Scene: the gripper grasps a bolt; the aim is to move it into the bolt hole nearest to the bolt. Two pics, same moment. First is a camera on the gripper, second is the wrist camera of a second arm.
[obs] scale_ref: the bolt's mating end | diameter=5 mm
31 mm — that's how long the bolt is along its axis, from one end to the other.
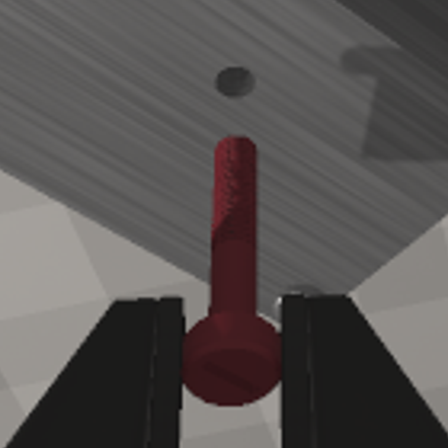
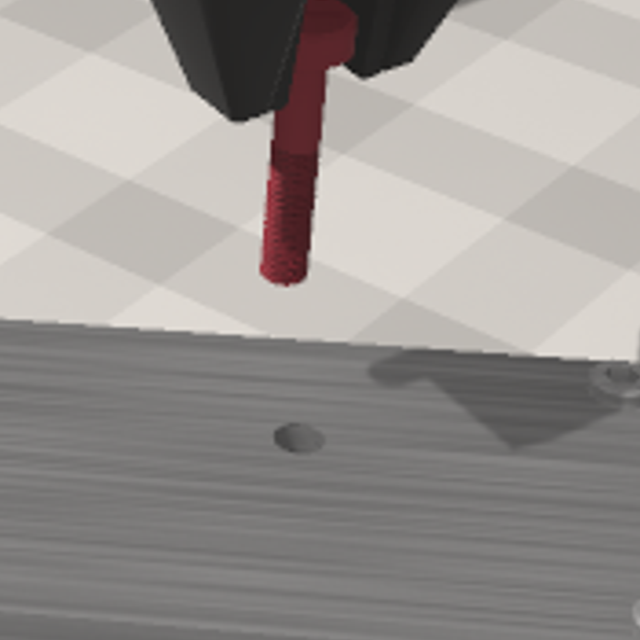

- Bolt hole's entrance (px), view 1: (235, 82)
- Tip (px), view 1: (236, 149)
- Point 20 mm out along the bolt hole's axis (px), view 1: (233, 194)
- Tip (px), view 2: (283, 273)
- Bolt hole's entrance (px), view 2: (299, 438)
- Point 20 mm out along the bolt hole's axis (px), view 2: (315, 279)
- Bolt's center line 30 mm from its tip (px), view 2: (307, 18)
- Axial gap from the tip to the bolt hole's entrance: 17.8 mm
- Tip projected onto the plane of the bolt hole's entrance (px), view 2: (270, 414)
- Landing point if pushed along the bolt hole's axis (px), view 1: (237, 53)

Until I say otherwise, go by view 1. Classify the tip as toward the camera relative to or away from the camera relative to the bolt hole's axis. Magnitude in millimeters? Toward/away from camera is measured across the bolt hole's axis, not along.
Toward, 4.9 mm

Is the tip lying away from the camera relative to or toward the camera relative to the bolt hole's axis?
Toward

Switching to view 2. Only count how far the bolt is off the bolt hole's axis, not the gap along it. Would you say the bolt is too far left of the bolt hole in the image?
Yes

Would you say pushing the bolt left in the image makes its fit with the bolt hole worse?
Yes
